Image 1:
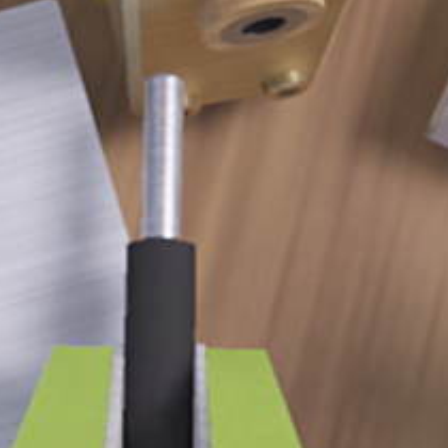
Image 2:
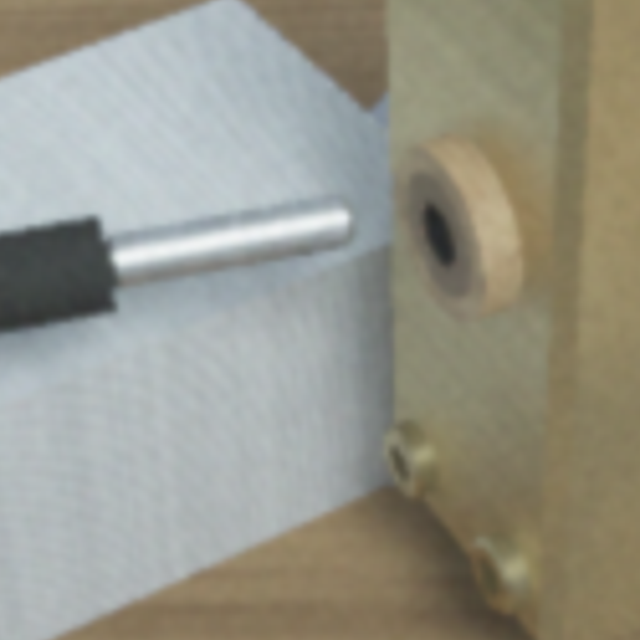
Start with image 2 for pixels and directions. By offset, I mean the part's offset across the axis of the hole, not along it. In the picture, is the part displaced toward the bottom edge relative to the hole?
No
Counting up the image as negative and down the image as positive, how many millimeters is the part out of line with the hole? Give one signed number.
-3.1 mm
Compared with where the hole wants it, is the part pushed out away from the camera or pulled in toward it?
Pushed out
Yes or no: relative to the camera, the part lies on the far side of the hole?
Yes
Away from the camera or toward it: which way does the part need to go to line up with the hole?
toward
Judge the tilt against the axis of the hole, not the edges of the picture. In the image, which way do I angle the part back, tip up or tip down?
Tip up
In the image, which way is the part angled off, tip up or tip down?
Tip down
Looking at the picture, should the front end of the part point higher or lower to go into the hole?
higher
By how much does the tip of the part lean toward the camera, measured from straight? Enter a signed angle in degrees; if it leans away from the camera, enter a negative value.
9.6°
